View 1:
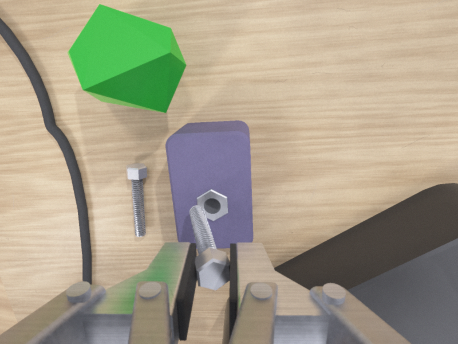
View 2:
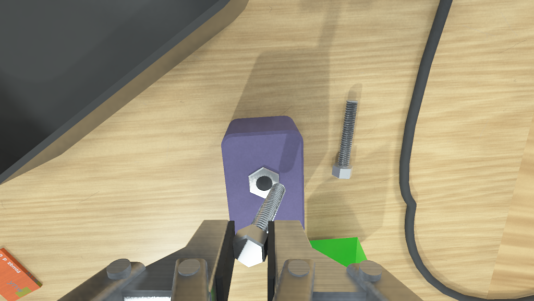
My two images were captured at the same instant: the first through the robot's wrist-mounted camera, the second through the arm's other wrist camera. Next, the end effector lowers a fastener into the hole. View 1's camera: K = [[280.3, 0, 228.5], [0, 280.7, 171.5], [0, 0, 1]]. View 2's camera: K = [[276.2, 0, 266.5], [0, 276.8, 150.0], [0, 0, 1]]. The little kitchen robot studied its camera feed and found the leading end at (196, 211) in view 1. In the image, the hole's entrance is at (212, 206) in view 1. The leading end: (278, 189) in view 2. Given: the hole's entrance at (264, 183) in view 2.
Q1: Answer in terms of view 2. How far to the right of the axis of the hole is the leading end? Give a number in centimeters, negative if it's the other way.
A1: +0.6
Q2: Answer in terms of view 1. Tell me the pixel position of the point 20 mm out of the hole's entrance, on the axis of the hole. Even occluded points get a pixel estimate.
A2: (205, 230)
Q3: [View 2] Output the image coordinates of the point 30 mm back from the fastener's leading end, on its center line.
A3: (257, 231)
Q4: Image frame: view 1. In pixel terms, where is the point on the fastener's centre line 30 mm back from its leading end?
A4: (208, 254)
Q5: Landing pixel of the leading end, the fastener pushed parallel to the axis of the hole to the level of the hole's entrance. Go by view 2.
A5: (277, 183)
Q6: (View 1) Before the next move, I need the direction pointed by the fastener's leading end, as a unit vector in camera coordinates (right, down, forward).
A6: [-0.23, -0.31, 0.92]
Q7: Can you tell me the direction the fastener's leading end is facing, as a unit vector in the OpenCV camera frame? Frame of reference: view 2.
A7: [0.25, -0.31, 0.92]
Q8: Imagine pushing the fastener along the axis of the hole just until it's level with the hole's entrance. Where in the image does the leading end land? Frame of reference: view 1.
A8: (198, 205)
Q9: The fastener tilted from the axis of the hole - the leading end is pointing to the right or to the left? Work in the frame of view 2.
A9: Right
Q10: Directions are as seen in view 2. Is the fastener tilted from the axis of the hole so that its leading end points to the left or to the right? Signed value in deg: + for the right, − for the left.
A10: +16
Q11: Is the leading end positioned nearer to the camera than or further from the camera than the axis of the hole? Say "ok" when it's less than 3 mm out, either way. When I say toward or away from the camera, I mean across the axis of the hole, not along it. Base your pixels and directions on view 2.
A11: ok
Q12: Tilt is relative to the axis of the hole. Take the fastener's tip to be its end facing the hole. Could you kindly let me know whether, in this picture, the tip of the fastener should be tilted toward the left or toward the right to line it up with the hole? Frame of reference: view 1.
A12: The tip should be tilted toward the right.
